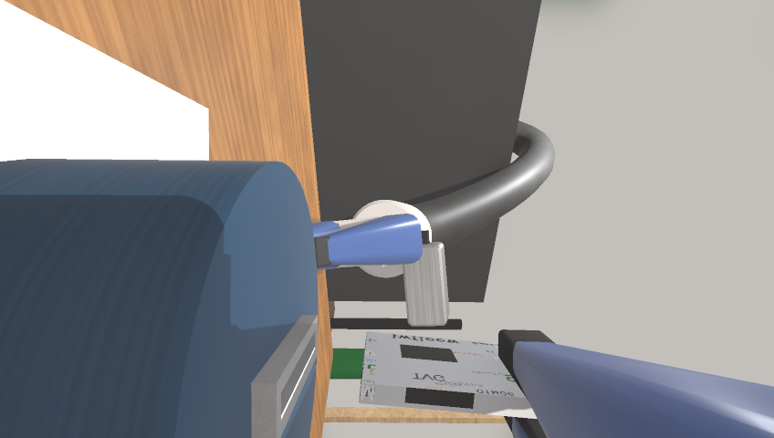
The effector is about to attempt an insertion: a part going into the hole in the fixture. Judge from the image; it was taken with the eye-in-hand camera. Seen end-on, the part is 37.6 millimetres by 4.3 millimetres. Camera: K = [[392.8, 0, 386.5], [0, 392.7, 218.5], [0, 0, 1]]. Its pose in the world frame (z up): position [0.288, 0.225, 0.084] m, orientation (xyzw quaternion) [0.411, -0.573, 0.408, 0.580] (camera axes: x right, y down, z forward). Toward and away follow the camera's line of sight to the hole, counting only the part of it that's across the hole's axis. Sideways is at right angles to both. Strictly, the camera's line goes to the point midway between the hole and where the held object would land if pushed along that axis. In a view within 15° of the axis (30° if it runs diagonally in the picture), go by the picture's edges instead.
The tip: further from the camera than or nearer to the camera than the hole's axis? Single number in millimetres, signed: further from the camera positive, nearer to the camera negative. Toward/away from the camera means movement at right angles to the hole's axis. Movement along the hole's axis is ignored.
3.8

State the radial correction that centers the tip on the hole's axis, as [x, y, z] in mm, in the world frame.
[1.4, 3.7, 0.0]

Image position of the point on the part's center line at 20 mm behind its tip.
[439, 367]

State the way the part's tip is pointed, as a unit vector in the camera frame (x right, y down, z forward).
[-1.00, -0.10, -0.02]

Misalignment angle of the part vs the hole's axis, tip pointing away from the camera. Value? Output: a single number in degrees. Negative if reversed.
-2

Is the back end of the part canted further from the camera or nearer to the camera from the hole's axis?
Further

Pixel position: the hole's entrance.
[301, 365]

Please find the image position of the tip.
[363, 360]

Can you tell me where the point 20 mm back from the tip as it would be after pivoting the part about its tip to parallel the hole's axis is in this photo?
[440, 361]

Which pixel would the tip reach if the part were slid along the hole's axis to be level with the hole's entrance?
[305, 360]

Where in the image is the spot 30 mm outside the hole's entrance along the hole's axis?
[421, 366]

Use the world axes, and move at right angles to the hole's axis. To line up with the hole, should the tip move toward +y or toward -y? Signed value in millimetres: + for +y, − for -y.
3.7

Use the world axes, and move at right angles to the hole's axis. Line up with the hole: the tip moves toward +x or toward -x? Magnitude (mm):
1.4 mm +x

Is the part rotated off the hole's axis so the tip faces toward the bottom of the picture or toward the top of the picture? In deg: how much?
4° up

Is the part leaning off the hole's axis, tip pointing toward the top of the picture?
Yes

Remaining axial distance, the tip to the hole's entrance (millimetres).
15.2 mm

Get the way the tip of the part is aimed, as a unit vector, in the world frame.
[0.09, -0.02, -1.00]
